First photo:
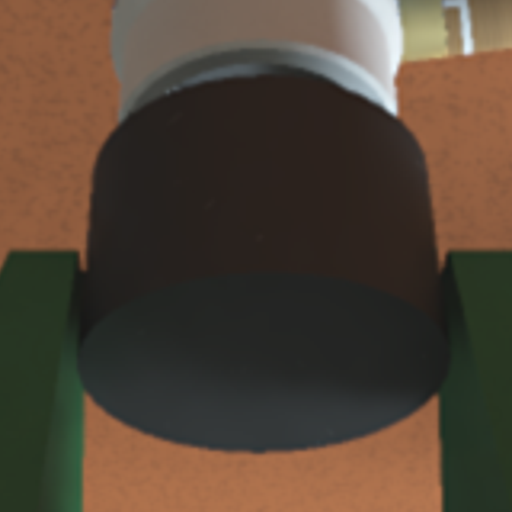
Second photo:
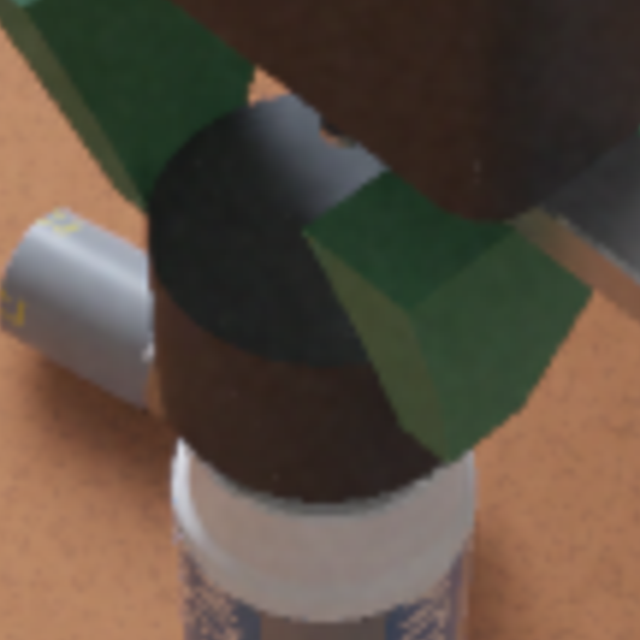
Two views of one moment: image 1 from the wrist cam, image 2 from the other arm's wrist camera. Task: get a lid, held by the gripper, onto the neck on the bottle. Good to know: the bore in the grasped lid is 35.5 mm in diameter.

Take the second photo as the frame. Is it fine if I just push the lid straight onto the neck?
Yes. It's lined up and straight, so guide it straight on.
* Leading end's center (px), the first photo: [260, 188]
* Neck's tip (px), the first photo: [258, 143]
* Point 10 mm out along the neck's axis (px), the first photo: [259, 209]
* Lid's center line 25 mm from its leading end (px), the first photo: [264, 374]
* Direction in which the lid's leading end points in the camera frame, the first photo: [-0.01, -0.81, 0.58]
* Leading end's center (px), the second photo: [325, 367]
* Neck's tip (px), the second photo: [325, 403]
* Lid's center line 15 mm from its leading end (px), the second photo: [326, 284]
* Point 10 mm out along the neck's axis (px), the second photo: [325, 351]
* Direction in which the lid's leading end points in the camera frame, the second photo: [0.00, 0.51, 0.86]
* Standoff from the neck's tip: 6.9 mm
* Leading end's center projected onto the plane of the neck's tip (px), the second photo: [324, 403]
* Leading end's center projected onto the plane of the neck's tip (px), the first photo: [259, 143]
